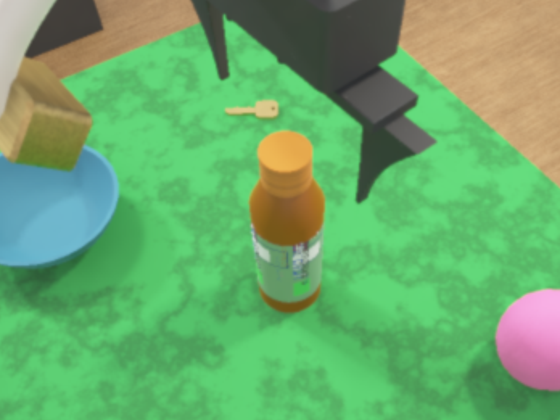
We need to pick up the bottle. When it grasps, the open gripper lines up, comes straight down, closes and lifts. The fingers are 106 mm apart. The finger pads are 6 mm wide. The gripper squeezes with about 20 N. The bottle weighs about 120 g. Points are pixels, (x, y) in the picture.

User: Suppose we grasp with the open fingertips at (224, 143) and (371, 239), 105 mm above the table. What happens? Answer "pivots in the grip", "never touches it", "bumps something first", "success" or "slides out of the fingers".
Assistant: success
